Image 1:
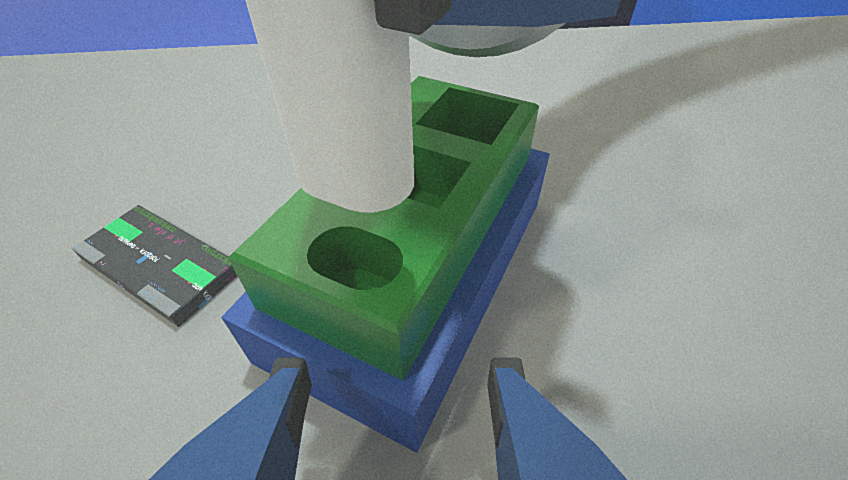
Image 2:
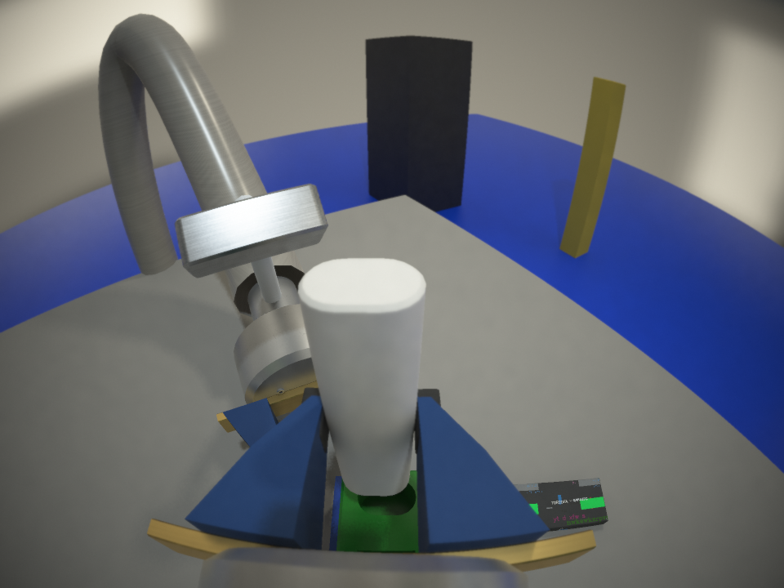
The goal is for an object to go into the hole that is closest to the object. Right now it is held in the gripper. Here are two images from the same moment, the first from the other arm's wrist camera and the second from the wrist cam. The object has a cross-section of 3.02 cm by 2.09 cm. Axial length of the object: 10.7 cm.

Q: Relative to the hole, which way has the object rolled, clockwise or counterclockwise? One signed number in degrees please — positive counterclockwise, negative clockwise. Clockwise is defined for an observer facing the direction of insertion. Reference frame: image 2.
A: 0

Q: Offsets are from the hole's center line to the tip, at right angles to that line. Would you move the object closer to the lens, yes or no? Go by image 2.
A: No

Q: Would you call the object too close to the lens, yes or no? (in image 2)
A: Yes

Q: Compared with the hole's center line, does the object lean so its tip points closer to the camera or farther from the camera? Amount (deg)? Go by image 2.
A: 0°

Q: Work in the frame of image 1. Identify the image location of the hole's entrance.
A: (354, 256)

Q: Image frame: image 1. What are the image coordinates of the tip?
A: (356, 180)

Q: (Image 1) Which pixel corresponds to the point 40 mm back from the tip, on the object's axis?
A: (328, 11)

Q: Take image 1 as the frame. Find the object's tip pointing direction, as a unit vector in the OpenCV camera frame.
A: [0.01, 0.67, 0.74]

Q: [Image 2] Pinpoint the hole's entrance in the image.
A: (386, 497)

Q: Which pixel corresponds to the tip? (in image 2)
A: (376, 475)

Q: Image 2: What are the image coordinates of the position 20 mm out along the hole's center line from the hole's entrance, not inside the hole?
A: (386, 482)

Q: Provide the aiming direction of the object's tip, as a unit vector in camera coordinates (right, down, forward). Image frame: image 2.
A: [0.00, 0.79, 0.61]

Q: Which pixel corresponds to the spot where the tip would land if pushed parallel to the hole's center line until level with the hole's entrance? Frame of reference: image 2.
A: (378, 498)

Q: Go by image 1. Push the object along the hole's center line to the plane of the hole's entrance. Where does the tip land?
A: (368, 259)

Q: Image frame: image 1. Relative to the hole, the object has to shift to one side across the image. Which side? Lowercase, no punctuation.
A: left

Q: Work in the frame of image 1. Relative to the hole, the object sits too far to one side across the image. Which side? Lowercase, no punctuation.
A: right
